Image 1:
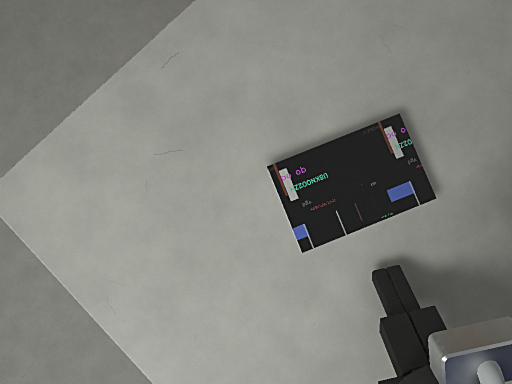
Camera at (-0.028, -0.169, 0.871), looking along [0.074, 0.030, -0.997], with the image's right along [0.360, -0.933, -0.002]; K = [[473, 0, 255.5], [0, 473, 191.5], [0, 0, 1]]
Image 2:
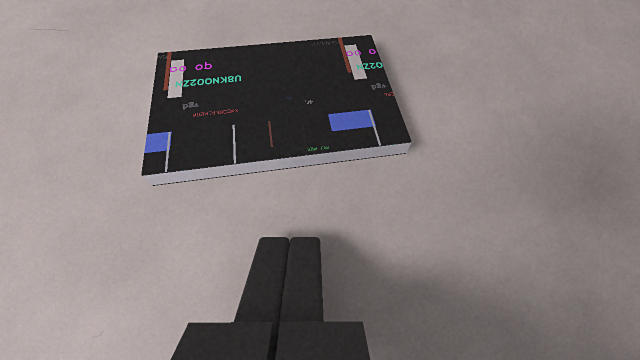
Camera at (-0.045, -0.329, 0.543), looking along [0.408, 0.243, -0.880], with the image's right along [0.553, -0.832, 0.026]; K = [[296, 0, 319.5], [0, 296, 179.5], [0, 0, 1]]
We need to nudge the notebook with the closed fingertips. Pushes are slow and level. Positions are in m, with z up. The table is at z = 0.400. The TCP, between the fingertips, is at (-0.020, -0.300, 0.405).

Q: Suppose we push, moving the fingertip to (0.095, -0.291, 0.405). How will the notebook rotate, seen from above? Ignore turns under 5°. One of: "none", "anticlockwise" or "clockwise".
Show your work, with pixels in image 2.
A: The push goes from (290, 249) to (386, 92).
In image 2, it goes mostly up.
The center of mass is at (275, 100).
The push's line passes right of the center of mass.
Pushing up, right of the center of mass, turns it counterclockwise.
Answer: anticlockwise

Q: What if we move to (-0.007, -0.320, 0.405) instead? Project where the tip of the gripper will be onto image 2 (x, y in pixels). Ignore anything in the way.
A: (341, 249)

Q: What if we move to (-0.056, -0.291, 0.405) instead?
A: (223, 307)
